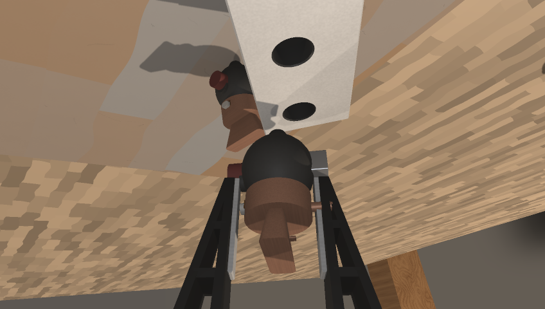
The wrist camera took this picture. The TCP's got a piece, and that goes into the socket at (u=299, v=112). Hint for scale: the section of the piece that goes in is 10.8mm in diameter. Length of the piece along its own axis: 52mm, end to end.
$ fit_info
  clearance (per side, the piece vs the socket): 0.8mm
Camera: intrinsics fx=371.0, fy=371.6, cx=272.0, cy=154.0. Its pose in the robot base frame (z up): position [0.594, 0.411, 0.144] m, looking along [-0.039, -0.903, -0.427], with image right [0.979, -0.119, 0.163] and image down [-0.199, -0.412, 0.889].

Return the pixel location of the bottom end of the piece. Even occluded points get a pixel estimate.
(277, 134)

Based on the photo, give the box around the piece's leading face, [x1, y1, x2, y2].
[269, 129, 285, 140]

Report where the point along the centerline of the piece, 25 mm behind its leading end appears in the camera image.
(278, 186)

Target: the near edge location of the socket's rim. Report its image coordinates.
(297, 103)

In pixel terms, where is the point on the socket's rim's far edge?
(300, 119)

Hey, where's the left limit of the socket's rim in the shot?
(283, 115)

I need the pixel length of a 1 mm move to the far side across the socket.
1.3

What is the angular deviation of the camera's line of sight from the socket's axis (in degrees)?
59

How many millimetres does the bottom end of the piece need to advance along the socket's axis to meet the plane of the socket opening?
3.8 mm

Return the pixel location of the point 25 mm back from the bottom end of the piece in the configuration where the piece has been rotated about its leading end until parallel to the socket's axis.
(289, 193)

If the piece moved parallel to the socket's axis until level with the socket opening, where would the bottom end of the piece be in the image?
(276, 126)

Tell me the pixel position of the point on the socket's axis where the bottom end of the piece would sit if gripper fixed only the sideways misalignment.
(301, 120)

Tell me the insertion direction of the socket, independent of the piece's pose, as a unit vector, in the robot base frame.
[0.00, 0.00, -1.00]

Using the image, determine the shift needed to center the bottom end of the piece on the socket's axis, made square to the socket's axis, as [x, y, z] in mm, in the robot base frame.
[9.9, 7.2, 0.0]

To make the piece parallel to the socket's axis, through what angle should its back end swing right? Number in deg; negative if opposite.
7

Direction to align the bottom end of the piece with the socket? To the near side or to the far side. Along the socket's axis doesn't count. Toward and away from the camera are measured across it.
Near side

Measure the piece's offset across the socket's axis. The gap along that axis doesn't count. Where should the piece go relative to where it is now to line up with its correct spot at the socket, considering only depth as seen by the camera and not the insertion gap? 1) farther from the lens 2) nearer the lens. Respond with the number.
2

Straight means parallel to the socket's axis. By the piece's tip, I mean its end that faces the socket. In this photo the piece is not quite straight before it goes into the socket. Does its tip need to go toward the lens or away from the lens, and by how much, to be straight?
Toward the lens, 15°

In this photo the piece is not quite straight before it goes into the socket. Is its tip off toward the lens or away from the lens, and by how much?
Away from the lens, 15°

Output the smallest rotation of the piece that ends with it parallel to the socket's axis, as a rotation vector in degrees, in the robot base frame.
[15, 8, 0]

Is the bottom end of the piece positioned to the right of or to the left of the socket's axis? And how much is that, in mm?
10.1 mm left

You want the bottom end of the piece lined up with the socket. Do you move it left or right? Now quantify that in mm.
10.1 mm right

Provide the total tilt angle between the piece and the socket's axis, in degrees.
17
